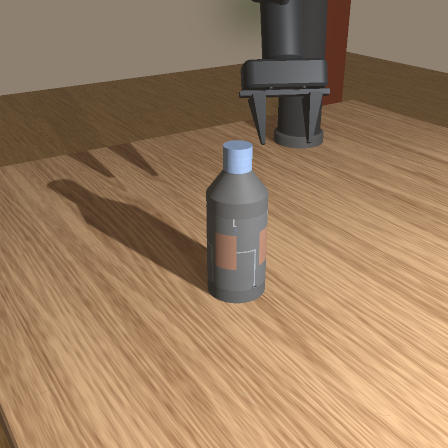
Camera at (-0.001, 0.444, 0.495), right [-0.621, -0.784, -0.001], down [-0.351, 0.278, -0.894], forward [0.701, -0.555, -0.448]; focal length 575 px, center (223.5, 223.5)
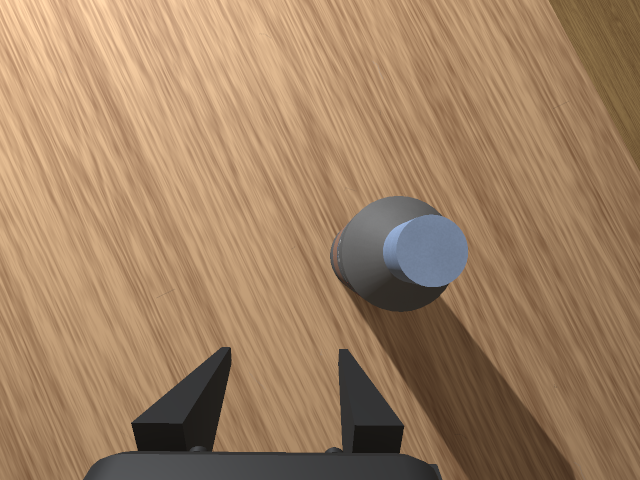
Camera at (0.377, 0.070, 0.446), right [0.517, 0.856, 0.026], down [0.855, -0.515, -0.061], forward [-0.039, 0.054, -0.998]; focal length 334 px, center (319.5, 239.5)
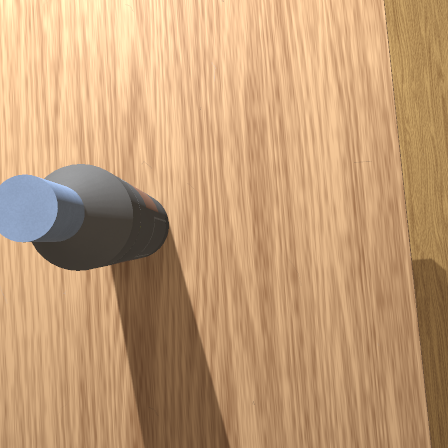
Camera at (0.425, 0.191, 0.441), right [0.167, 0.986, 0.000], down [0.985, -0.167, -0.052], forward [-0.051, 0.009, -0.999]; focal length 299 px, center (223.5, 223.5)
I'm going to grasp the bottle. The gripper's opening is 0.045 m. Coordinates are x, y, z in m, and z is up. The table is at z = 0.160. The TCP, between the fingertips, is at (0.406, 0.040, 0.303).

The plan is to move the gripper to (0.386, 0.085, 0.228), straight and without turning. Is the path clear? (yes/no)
no

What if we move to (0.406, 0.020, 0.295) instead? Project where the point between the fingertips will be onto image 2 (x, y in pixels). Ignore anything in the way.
(247, 374)

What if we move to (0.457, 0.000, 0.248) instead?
(278, 443)
